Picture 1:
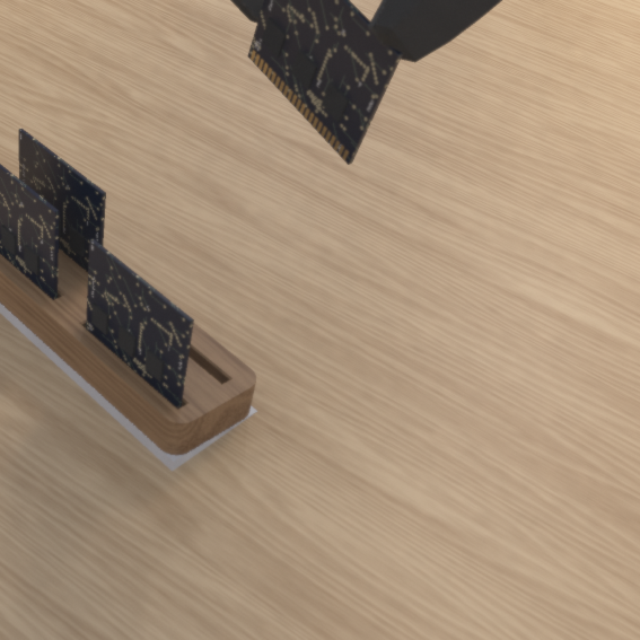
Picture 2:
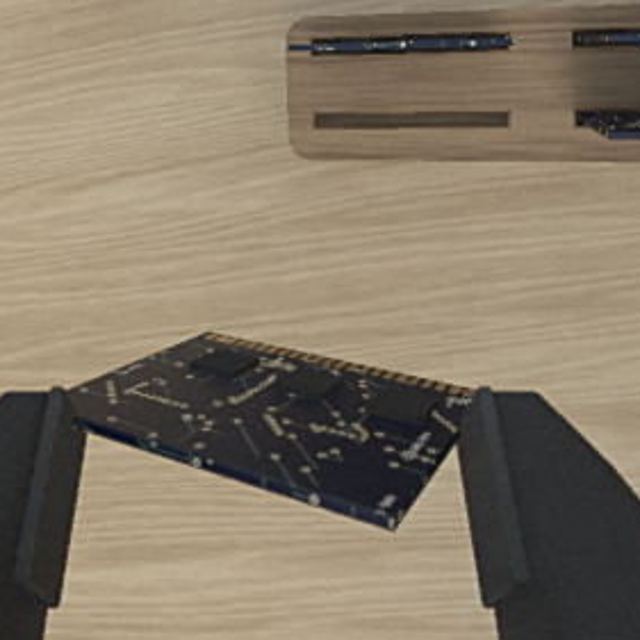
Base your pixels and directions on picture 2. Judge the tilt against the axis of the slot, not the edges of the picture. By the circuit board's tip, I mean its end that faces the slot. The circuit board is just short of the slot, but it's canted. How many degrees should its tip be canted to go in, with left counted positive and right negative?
+15°
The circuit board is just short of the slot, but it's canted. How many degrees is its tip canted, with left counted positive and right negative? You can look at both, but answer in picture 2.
-15°
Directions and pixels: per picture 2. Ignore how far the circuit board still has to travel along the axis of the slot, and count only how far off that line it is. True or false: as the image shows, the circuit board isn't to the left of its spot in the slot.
False
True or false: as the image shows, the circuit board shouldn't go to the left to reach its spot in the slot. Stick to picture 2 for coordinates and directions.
True
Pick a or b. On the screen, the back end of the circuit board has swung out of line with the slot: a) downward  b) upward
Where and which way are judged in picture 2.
b
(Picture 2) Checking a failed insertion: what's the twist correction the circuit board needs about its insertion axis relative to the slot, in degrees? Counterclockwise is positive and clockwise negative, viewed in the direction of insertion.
3°
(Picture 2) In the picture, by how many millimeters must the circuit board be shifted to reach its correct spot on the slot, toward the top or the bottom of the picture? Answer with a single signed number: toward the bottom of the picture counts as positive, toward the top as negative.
-31 mm
